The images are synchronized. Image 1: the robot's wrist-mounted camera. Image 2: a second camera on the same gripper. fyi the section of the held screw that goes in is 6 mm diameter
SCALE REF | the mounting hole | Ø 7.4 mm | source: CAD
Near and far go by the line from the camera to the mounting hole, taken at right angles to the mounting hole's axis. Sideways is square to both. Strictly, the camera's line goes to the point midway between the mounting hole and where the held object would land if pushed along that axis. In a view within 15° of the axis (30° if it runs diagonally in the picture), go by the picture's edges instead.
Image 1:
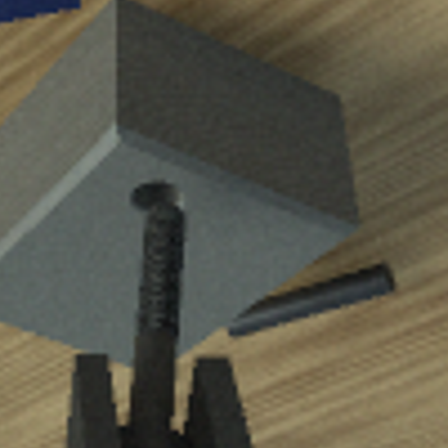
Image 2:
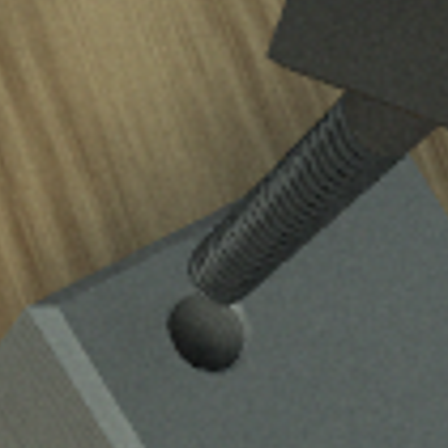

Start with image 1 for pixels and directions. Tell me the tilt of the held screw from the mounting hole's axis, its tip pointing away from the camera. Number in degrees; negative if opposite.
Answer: +0.7

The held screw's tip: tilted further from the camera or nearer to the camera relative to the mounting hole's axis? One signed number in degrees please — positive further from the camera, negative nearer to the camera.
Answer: +0.7

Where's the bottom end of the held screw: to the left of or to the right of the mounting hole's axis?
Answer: Right

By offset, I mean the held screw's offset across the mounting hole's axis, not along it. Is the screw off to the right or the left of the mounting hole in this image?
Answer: The right

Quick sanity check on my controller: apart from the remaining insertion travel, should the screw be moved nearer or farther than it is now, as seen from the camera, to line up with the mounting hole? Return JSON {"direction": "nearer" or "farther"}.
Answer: {"direction": "farther"}

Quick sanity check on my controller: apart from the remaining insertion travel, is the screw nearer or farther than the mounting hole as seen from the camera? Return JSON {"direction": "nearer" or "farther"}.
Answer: {"direction": "nearer"}

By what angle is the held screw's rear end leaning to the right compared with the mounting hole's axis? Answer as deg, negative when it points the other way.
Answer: -4.6

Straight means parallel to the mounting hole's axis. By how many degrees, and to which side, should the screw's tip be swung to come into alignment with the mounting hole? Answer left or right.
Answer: 4.6 degrees, left

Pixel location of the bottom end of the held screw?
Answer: (166, 214)

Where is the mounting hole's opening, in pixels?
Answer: (156, 199)

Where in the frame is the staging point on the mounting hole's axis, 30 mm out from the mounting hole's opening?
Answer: (160, 375)

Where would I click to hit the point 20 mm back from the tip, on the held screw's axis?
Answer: (157, 331)

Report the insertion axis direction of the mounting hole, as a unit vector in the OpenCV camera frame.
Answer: [0.07, -0.76, 0.65]

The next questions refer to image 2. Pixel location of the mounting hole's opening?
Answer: (209, 329)

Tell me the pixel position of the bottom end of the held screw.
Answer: (219, 274)

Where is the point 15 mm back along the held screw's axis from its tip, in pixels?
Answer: (323, 173)

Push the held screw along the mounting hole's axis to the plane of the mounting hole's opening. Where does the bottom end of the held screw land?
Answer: (189, 304)

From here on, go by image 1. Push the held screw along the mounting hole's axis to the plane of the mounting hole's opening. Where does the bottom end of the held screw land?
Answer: (165, 188)

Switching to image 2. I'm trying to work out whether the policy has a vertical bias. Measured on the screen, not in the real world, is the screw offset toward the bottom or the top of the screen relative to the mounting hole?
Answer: Top

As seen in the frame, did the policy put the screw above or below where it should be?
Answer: Above

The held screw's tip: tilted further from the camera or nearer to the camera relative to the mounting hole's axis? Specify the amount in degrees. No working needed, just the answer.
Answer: 4.5° further
